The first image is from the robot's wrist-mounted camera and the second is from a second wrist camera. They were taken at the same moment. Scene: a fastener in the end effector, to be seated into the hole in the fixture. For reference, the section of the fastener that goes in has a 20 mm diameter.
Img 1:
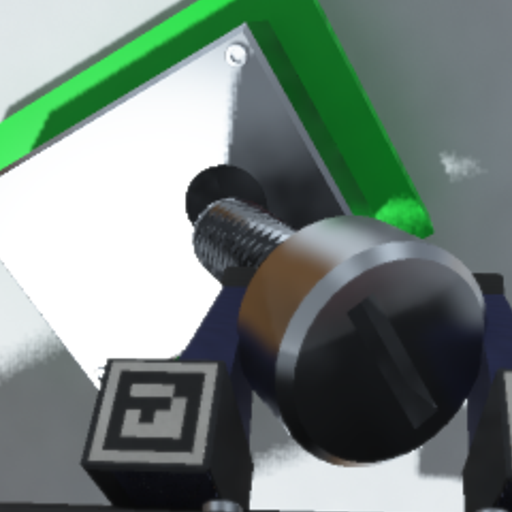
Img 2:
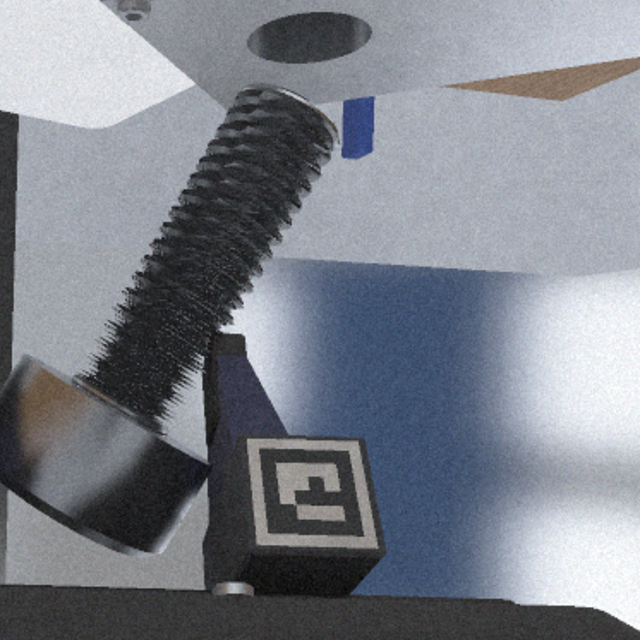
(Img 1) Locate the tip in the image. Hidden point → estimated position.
(230, 236)
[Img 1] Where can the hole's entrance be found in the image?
(225, 205)
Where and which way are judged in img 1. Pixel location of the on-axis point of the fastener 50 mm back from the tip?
(319, 305)
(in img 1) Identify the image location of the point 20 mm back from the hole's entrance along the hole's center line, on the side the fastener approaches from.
(210, 227)
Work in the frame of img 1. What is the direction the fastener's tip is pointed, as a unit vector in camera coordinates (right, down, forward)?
[-0.47, -0.33, 0.82]
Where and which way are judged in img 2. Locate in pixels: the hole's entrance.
(308, 39)
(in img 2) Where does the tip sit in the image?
(290, 115)
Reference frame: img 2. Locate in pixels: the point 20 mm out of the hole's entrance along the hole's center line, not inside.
(305, 152)
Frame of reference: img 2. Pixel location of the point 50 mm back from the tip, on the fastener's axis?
(142, 366)
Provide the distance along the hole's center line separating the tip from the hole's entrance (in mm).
15 mm
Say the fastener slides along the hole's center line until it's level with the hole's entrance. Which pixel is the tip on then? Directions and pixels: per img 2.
(292, 30)
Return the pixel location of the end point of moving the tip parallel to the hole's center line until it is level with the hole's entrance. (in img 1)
(240, 220)
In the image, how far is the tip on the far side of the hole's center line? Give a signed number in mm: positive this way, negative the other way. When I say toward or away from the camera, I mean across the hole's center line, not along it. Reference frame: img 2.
-5
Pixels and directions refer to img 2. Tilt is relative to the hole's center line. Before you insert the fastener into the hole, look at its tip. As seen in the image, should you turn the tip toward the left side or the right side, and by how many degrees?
The left side, 28 degrees
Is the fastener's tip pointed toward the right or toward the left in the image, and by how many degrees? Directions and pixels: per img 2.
Toward the right, 28°
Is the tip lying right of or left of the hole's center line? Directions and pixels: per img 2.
left
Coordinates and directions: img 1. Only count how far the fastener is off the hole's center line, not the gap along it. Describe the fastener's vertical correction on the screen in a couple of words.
Move it up
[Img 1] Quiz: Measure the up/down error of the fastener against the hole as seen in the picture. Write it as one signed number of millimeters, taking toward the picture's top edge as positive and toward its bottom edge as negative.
-4 mm
